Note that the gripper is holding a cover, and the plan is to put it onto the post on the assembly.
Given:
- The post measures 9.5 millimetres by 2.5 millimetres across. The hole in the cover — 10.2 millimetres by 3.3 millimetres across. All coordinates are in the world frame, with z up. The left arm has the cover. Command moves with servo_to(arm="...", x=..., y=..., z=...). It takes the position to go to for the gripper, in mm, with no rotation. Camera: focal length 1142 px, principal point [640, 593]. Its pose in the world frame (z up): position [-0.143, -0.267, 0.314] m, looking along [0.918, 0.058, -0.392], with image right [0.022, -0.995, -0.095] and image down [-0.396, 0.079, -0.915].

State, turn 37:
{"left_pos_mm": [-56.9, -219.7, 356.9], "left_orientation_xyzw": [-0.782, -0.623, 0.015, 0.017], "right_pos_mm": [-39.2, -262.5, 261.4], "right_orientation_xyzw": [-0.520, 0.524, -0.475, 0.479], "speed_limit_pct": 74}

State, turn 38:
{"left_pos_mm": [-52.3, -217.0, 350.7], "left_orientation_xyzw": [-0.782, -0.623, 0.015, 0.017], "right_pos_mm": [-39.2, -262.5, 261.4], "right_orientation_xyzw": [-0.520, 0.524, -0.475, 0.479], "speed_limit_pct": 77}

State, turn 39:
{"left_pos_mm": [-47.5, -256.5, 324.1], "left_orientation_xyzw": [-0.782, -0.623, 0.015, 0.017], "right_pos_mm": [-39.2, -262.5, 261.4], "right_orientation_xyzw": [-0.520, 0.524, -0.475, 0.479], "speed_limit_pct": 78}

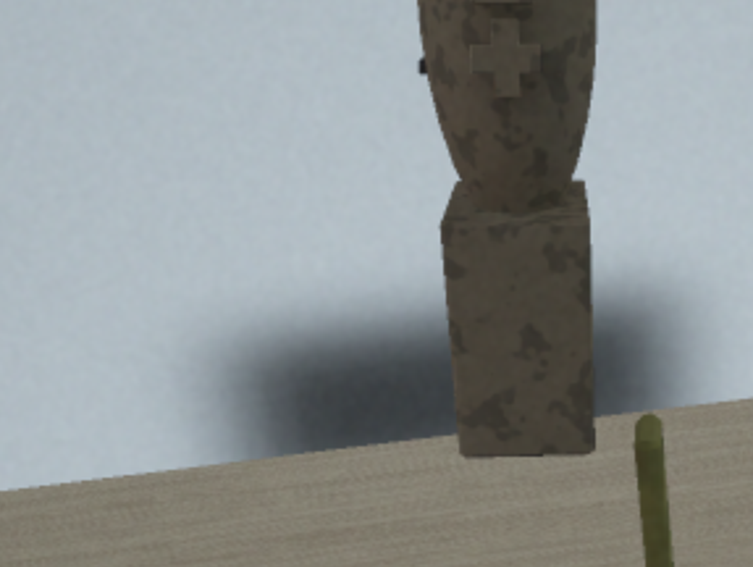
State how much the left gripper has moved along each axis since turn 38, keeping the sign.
[4.8, -39.5, -26.6]

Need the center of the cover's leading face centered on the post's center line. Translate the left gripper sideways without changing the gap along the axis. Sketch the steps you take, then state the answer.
Now at [-47.5, -256.5, 324.1]
Move by [5.3, -10.1, 0.2]
x: -47.5 + 5.3 = -42.2
y: -256.5 - 10.1 = -266.6
z: 324.1 + 0.2 = 324.3
Answer: servo_to(arm="left", x=-42.2, y=-266.6, z=324.3)
